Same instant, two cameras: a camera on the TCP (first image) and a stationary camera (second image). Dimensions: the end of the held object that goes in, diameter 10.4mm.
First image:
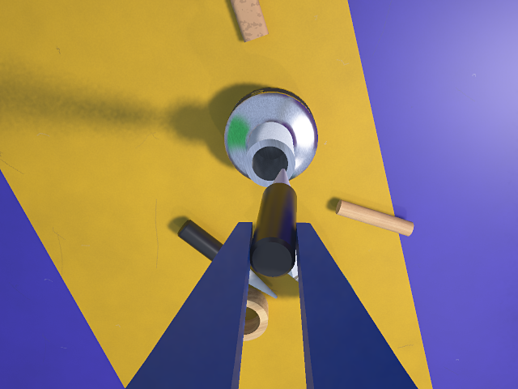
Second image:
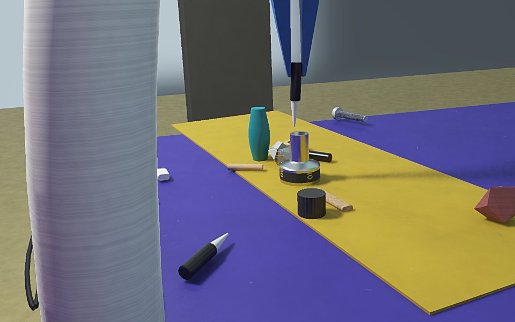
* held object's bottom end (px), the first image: (283, 170)
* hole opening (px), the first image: (269, 163)
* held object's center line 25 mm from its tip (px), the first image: (280, 191)
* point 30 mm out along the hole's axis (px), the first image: (268, 187)
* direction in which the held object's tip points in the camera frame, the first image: [0.08, -0.37, 0.92]
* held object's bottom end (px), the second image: (294, 126)
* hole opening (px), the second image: (299, 133)
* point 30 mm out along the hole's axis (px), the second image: (298, 109)
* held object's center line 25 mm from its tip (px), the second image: (294, 106)
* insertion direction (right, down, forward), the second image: [0.04, 0.96, 0.29]
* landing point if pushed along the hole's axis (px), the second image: (294, 133)
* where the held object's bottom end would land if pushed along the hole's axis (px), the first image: (282, 164)

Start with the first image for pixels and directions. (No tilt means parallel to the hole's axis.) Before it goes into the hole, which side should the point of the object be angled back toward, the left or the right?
It should be angled back toward the left.

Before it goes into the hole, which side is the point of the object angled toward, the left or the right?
It's angled toward the right.

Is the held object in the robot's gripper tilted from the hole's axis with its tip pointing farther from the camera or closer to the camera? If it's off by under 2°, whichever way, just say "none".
none
